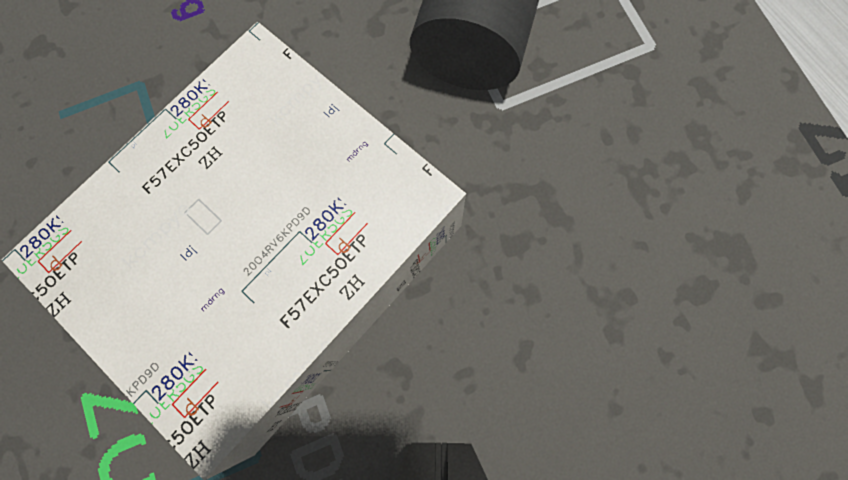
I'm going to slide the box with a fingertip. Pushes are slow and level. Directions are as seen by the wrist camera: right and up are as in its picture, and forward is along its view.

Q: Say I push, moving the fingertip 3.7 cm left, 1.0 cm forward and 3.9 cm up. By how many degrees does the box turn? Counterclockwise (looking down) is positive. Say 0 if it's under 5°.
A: 0

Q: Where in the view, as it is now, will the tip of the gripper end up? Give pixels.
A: [315, 305]
